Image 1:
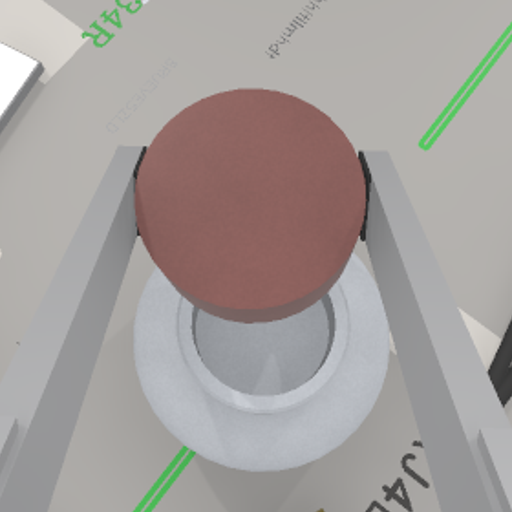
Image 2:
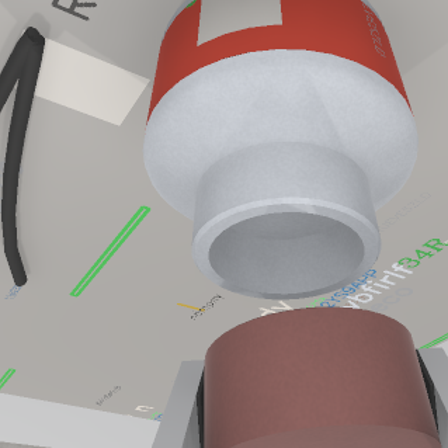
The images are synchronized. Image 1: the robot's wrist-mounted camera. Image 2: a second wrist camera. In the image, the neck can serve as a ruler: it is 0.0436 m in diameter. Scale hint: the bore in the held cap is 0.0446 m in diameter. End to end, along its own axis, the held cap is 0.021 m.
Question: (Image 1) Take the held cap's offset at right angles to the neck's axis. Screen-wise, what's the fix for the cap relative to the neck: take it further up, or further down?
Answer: Take it further down on the screen.
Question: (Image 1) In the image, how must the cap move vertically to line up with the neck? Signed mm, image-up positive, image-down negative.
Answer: -22.4 mm
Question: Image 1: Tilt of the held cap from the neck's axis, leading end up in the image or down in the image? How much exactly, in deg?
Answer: Down, 0.1 degrees
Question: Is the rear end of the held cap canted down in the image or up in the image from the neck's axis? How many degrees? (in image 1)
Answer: Up, 0.1 degrees
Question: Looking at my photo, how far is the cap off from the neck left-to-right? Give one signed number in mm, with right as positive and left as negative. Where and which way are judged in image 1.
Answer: -2.6 mm
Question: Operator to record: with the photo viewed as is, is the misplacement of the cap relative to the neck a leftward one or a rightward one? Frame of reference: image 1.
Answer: Leftward
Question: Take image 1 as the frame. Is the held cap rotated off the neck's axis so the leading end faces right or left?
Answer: Right
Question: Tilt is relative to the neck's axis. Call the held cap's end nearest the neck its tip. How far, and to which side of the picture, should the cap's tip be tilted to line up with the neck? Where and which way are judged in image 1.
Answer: 2.6° to the left
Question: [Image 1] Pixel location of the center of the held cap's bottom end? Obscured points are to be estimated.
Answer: [253, 220]
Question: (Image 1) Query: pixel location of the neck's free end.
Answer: [263, 321]
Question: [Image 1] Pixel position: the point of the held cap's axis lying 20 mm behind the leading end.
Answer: [249, 195]
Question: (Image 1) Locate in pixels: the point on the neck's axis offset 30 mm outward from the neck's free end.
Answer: [266, 302]
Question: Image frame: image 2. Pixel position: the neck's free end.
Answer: [286, 256]
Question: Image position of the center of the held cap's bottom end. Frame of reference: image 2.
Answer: [308, 354]
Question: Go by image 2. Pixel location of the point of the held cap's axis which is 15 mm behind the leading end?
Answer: [318, 429]
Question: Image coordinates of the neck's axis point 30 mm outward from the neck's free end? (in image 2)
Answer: [295, 406]
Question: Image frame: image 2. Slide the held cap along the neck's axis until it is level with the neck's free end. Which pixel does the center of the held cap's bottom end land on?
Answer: [303, 301]
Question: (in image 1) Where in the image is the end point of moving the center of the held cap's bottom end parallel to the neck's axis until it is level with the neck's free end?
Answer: [252, 234]
